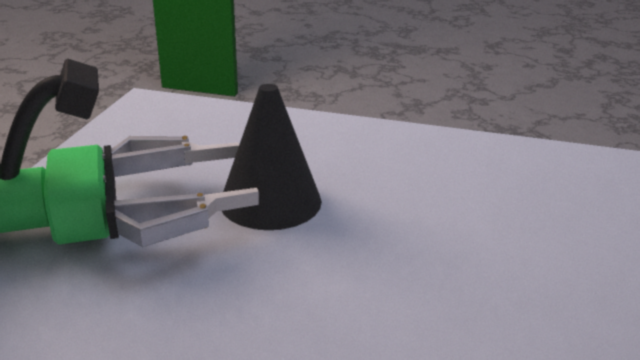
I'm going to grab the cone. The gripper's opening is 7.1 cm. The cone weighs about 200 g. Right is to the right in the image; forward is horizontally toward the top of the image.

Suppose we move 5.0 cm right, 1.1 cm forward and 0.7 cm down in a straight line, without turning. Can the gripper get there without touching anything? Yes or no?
No
